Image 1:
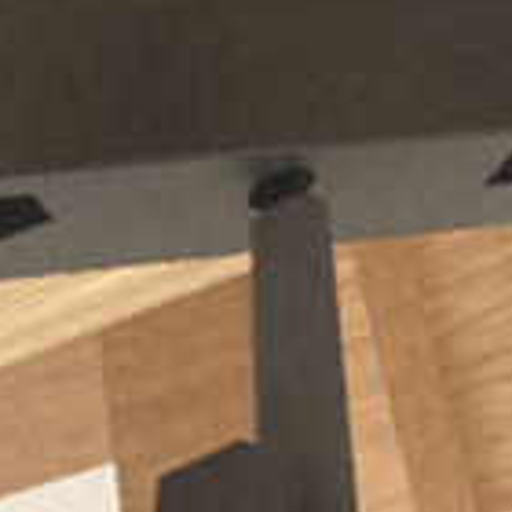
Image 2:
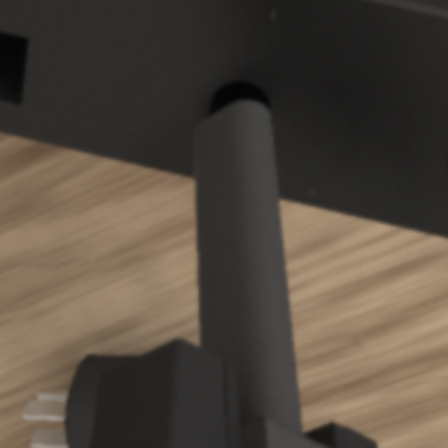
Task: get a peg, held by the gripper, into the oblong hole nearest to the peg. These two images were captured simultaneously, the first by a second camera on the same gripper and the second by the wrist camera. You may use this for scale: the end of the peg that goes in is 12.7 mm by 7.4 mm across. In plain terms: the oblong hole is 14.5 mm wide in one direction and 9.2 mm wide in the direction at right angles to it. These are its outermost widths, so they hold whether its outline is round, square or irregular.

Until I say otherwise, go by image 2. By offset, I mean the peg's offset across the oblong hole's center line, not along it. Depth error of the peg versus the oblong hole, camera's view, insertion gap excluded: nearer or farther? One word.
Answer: nearer
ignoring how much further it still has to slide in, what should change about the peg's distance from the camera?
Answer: make it farther
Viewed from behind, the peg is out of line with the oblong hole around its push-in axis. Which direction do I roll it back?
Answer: Counterclockwise
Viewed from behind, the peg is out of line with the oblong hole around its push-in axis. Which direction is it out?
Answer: Clockwise
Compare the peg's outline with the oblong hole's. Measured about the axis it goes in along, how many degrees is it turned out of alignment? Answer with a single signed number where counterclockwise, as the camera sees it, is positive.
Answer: -39.1 degrees
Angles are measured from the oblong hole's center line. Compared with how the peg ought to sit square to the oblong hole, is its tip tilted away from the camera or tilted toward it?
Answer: Toward it
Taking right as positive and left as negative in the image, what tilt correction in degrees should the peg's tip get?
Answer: 11.8°
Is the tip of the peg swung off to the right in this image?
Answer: No.
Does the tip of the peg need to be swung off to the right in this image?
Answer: Yes.
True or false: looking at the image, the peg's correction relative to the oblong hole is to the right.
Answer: True
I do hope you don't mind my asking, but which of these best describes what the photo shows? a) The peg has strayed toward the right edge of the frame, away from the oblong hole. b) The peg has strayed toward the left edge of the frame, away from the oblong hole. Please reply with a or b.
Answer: b
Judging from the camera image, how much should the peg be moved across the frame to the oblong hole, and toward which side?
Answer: 0.9 mm toward the right
